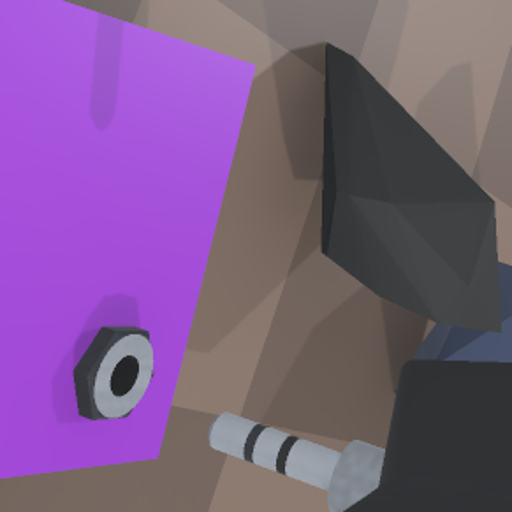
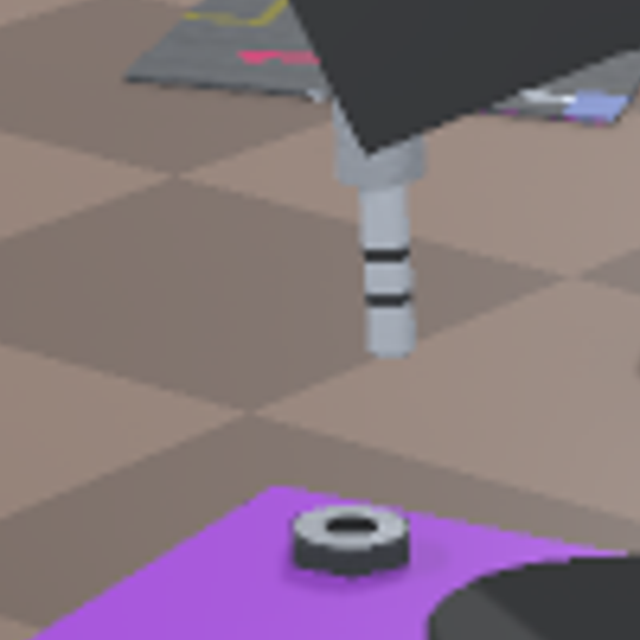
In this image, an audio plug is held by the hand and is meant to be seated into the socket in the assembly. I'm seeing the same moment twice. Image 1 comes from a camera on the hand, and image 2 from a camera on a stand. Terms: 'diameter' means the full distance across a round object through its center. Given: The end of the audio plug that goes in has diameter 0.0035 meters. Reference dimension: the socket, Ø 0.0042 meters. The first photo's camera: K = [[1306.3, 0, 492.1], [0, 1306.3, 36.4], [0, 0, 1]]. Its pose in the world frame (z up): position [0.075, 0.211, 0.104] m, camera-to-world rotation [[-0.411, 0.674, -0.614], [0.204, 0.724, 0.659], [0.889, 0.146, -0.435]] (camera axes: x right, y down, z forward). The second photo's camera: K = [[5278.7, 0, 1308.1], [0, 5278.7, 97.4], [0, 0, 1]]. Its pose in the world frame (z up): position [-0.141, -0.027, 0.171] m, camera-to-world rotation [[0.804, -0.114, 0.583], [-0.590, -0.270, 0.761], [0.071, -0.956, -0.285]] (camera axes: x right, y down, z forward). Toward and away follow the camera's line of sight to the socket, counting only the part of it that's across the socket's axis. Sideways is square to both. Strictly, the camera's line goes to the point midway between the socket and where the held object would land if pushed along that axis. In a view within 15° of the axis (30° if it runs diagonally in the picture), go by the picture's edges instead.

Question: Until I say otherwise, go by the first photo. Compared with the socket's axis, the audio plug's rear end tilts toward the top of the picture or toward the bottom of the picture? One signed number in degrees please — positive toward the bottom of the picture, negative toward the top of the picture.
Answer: 1
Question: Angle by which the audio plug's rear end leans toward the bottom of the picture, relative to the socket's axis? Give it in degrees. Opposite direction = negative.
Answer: 1
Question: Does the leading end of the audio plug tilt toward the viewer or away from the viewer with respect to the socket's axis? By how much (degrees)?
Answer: toward, 7°
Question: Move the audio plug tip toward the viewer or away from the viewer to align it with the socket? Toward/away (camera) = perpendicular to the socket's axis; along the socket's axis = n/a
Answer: away
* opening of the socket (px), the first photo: [124, 375]
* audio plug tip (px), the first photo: [215, 428]
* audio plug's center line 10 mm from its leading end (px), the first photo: [307, 461]
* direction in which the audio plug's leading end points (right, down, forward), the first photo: [-0.92, -0.21, 0.34]
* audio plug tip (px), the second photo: [393, 355]
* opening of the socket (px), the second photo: [350, 526]
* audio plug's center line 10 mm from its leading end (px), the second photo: [385, 228]
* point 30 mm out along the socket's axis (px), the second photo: [358, 154]
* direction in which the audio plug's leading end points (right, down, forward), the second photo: [0.02, 0.98, 0.21]
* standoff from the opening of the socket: 14.0 mm
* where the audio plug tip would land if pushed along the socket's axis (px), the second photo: [389, 526]
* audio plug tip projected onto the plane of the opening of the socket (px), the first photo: [103, 389]
